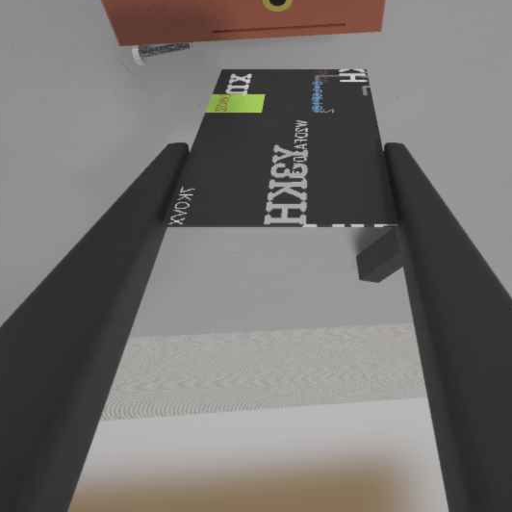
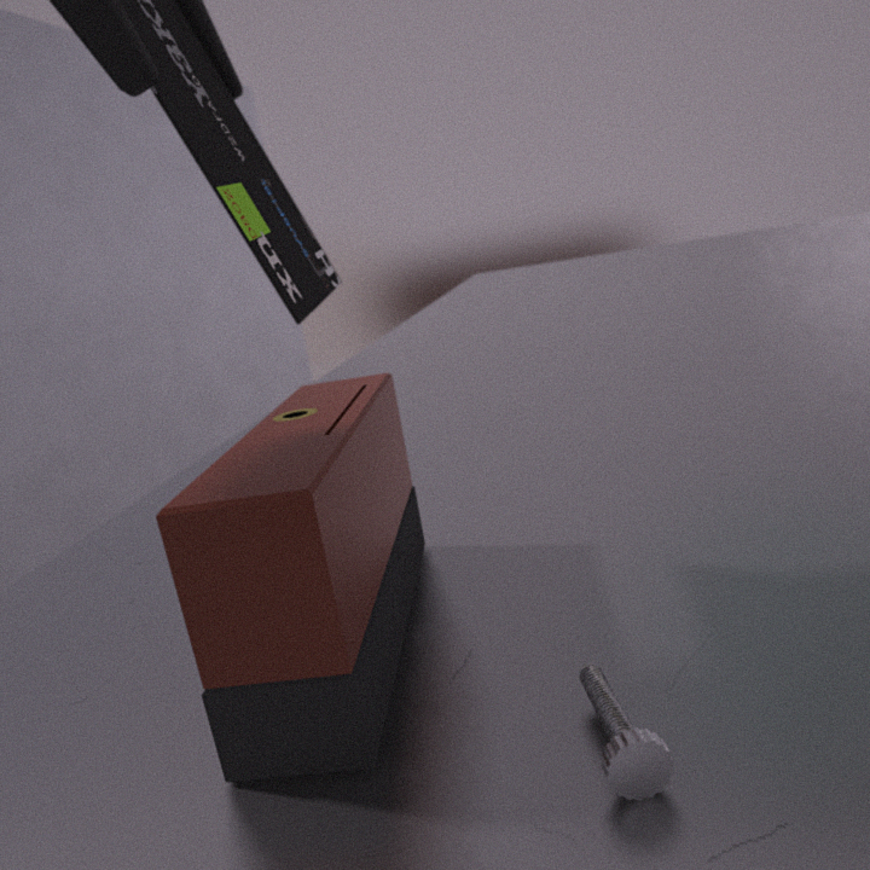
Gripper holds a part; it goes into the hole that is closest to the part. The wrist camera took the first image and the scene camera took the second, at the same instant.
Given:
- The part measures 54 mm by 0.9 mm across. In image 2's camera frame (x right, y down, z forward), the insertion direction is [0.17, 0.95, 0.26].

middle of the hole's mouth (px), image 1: (279, 28)
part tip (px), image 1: (294, 70)
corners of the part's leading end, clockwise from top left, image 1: (225, 69), (362, 69), (362, 71), (225, 71)
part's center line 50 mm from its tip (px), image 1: (287, 141)
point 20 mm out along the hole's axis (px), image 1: (281, 61)
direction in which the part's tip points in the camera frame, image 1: [0.00, -0.54, 0.84]
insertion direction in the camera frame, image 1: [-0.09, -0.78, 0.61]
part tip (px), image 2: (322, 301)
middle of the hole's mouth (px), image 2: (348, 406)
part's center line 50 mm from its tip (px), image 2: (211, 118)
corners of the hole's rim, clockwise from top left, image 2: (362, 386), (366, 385), (330, 433), (324, 434)
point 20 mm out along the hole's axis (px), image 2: (332, 330)
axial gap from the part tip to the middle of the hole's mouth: 27 mm
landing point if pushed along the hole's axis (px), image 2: (343, 404)
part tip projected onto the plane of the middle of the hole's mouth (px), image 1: (290, 23)
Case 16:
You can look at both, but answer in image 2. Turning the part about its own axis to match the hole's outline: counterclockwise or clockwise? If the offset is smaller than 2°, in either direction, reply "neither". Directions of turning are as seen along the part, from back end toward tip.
neither
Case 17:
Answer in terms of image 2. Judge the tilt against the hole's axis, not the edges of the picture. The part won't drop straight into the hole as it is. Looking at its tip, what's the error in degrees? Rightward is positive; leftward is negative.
+20.1°
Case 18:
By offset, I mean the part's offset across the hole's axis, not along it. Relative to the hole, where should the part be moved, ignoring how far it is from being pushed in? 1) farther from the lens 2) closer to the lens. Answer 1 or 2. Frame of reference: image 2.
2
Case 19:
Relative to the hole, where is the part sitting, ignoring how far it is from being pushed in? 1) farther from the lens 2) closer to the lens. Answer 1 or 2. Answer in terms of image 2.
1
